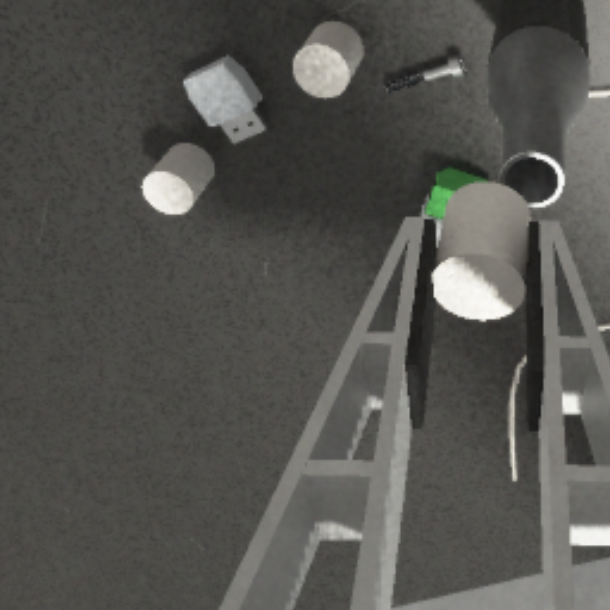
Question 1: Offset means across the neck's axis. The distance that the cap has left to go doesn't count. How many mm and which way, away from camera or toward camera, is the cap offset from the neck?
4 mm away from the camera.

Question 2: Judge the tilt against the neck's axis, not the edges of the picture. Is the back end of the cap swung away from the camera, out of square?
Yes

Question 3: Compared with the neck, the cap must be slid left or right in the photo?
Right

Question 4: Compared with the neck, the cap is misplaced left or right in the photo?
Left

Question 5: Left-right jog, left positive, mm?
-8 mm
